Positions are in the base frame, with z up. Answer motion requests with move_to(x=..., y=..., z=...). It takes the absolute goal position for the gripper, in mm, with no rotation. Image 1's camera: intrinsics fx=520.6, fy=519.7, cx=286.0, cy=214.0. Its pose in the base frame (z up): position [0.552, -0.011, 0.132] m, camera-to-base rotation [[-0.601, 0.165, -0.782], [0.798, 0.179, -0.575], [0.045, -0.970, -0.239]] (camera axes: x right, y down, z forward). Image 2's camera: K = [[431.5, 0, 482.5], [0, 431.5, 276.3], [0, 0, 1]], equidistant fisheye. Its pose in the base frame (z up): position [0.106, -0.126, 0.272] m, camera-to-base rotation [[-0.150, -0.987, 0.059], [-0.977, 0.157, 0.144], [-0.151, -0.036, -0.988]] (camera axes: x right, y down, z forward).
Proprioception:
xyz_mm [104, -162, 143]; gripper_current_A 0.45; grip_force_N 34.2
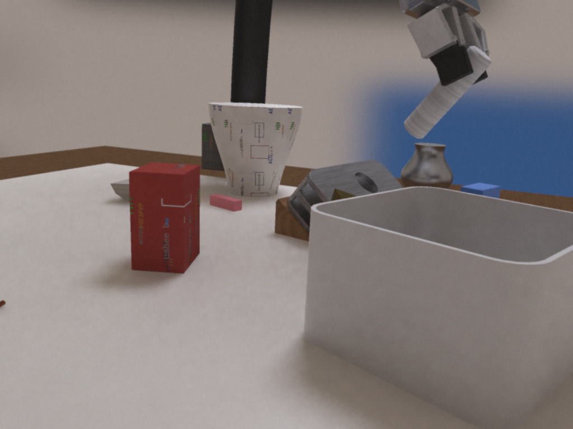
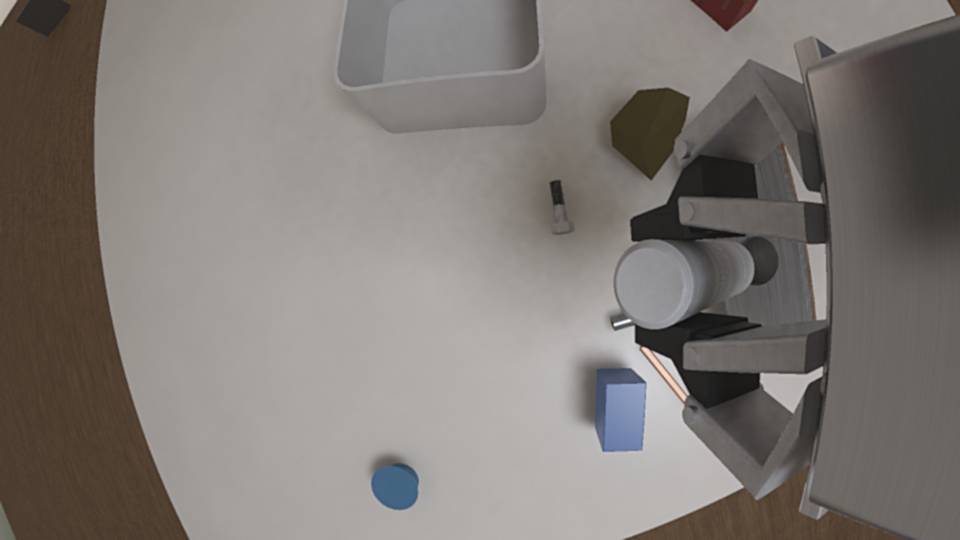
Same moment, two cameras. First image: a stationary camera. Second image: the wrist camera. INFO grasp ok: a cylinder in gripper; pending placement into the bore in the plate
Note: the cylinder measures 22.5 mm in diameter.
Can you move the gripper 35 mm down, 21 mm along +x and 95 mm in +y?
move_to(x=125, y=-67, z=108)
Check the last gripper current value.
0.45 A
